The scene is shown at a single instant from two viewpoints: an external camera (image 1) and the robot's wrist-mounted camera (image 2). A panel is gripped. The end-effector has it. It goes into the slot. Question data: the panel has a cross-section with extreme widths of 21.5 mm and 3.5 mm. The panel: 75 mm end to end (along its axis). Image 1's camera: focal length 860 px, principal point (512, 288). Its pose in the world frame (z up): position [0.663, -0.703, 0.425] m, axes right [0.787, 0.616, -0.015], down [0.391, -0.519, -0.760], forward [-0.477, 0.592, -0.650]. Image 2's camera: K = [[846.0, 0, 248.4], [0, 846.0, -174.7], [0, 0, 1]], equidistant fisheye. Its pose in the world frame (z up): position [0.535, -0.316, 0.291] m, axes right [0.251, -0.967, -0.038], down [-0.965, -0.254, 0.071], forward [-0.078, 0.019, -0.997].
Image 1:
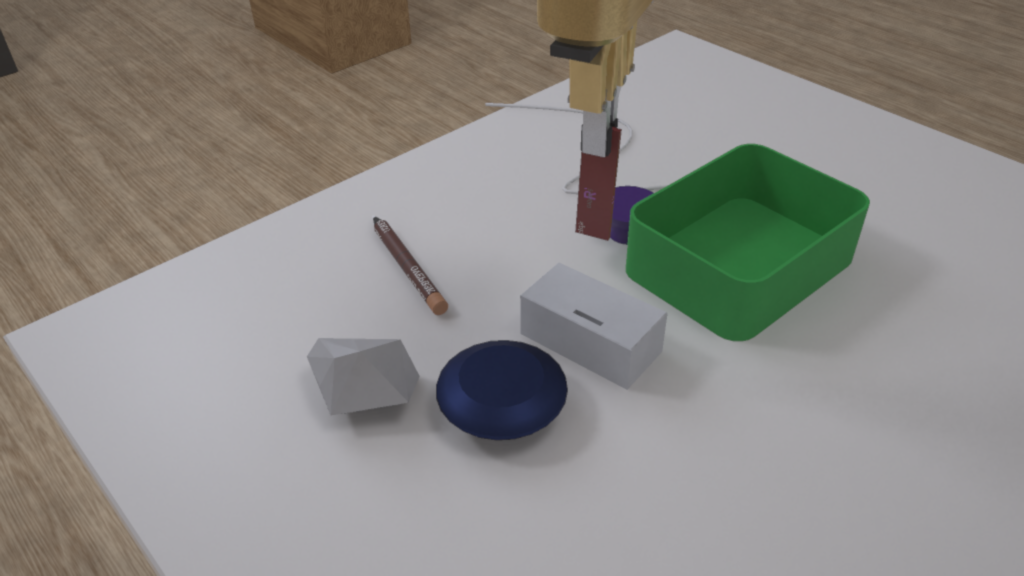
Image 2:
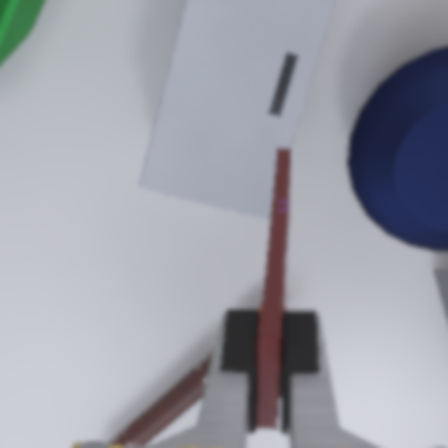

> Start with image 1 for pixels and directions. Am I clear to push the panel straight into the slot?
No. Twist the panel 14° clockwise, as seen from its tail end. Then guide it straight in.
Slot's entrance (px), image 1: (588, 317)
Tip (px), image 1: (592, 235)
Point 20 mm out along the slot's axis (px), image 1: (589, 294)
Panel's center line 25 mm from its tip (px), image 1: (595, 201)
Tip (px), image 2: (283, 187)
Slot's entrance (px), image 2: (283, 84)
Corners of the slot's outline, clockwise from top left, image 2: (286, 52), (298, 55), (280, 116), (268, 113)
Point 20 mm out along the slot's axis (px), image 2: (283, 109)
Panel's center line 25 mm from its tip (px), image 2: (279, 238)
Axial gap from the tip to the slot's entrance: 68.3 mm
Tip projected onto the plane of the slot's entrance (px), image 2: (283, 85)
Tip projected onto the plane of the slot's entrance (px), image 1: (587, 317)
